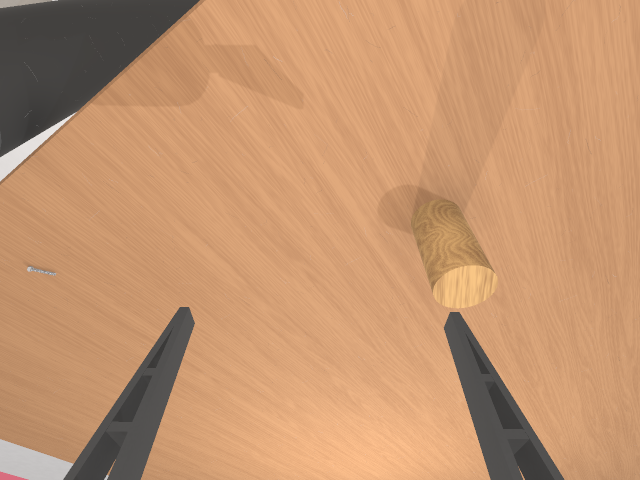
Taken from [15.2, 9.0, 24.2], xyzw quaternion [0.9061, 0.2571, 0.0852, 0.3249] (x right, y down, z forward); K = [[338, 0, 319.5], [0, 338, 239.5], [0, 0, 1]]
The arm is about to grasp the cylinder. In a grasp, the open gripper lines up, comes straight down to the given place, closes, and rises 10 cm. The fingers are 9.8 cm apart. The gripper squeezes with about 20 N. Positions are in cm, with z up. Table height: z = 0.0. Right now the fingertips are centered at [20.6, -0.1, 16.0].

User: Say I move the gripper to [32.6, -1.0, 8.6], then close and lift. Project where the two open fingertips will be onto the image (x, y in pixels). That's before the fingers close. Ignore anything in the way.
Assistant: [391, 294] and [535, 296]

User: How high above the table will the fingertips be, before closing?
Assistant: 8.6 cm

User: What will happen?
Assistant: The fingers miss it, and close on air.

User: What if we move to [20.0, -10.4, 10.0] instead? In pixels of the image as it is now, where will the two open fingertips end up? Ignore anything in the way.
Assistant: [161, 322] and [305, 325]

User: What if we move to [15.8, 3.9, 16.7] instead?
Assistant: [49, 191] and [429, 197]
